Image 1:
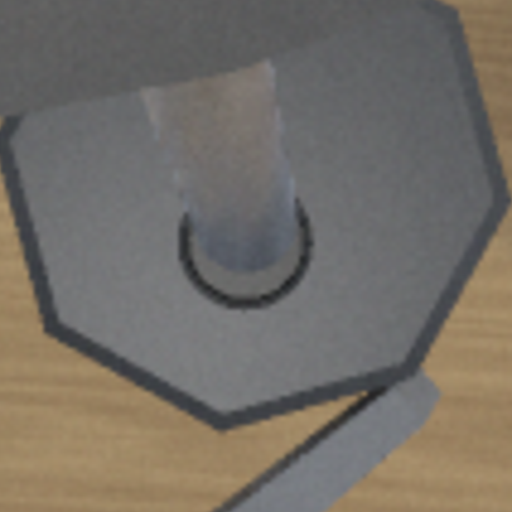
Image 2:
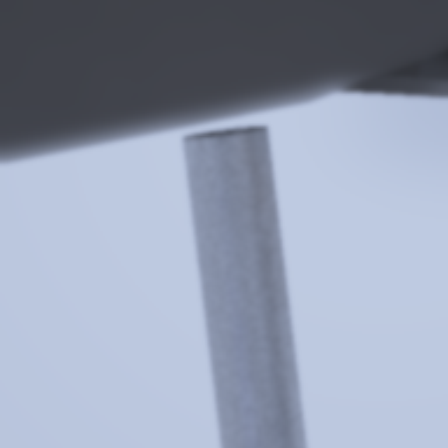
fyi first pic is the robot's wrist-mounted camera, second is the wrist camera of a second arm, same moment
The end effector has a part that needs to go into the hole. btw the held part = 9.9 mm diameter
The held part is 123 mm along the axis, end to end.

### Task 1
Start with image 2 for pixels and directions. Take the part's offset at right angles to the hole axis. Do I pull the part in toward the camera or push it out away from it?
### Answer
Pull it in toward the camera, 1.1 mm.

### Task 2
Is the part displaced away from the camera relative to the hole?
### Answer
Yes

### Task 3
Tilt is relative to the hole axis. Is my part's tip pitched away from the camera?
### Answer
No.

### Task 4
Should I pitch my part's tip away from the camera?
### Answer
Yes.

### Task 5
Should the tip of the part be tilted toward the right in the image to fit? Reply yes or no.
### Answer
yes

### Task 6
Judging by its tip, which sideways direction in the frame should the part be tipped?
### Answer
Right

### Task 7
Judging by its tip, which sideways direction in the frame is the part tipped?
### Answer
Left

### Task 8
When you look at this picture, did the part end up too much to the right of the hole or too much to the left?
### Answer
right

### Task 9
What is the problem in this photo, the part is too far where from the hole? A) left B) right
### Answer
B

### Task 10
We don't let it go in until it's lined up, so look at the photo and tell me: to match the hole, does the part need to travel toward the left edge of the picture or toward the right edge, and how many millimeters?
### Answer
Toward the left edge, 1.7 mm
